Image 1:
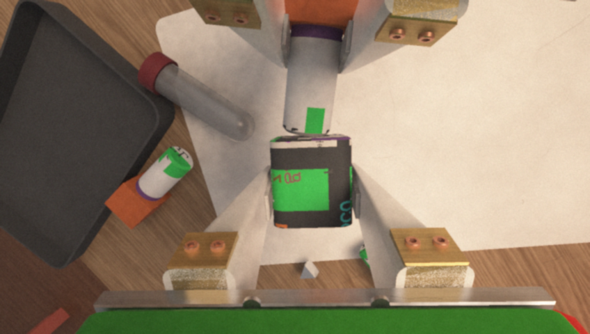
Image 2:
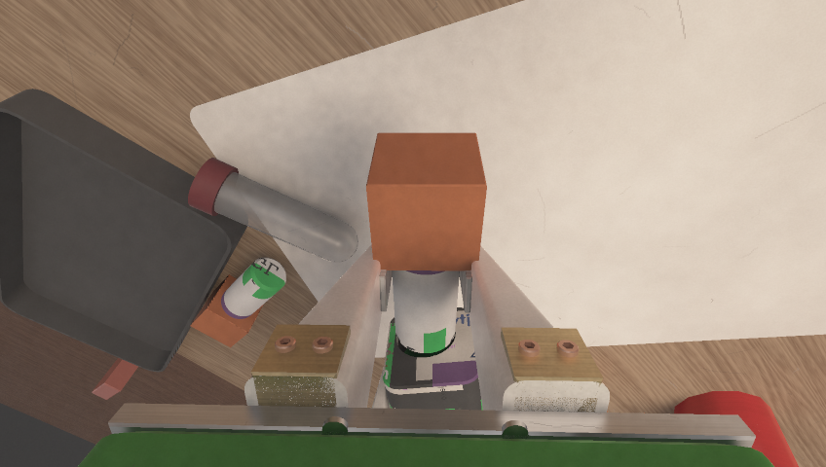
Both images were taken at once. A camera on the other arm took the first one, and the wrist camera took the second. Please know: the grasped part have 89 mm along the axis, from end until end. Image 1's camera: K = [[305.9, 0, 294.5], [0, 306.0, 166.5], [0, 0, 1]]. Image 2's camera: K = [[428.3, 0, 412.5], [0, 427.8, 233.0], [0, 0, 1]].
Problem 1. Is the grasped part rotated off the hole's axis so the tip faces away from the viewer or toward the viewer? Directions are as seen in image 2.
away

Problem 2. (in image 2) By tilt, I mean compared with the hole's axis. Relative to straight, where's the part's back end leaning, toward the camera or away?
It's leaning toward the camera.

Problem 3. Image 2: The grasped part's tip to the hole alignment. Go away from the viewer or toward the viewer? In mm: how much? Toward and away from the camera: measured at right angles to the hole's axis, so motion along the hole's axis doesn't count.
0.0 mm

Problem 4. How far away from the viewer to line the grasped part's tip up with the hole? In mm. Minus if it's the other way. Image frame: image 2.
0.0

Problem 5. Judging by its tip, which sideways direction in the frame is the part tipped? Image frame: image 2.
Left

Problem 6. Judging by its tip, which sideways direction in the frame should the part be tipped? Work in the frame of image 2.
Right

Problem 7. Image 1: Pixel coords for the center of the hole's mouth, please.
[305, 136]

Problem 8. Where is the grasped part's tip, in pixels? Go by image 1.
[305, 131]

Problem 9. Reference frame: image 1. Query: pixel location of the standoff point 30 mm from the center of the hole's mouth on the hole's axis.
[304, 82]

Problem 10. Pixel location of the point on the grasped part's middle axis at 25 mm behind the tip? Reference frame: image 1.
[310, 86]

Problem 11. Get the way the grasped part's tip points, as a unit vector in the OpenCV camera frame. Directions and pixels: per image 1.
[-0.10, 0.95, 0.30]

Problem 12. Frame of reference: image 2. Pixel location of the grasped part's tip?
[425, 331]

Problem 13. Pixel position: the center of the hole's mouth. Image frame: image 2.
[425, 335]

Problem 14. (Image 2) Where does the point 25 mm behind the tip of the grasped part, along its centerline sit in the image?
[425, 292]

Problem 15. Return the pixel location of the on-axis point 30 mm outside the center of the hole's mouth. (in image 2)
[416, 282]

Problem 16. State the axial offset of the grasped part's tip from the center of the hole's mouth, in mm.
2.6

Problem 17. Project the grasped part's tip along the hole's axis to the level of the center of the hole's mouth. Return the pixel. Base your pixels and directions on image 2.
[426, 335]

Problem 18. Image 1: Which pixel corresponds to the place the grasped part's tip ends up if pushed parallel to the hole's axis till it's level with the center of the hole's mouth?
[305, 136]
